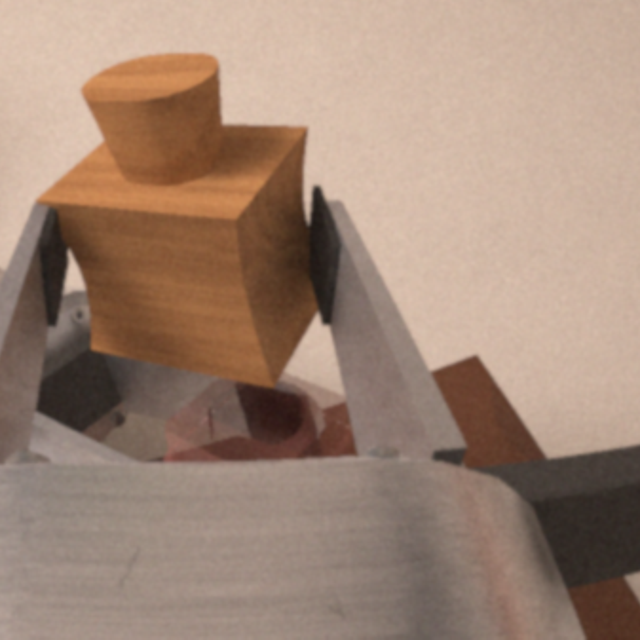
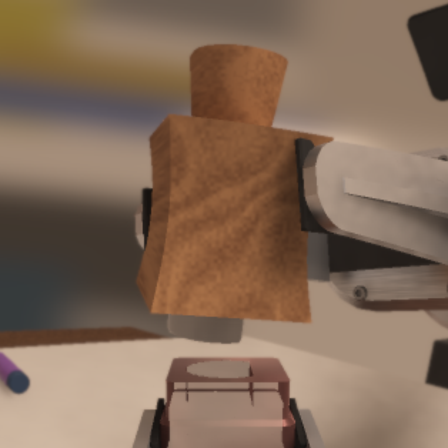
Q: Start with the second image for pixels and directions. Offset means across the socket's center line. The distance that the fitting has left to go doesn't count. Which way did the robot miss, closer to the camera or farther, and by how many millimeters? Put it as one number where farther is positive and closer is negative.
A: -12 mm
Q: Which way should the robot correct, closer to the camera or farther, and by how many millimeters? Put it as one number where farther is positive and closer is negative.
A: +12 mm
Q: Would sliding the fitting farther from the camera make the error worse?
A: No
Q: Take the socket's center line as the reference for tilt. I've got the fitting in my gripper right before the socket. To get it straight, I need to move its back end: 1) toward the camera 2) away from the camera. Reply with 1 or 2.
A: 2
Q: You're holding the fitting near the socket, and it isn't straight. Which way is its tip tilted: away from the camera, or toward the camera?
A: away
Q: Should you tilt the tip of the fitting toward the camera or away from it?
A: toward
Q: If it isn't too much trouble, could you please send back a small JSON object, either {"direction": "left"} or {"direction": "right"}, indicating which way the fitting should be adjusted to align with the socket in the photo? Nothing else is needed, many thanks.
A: {"direction": "right"}
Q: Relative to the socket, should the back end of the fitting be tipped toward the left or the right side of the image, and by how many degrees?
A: Toward the left side, 6 degrees
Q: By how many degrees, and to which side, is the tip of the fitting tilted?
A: 6° to the left
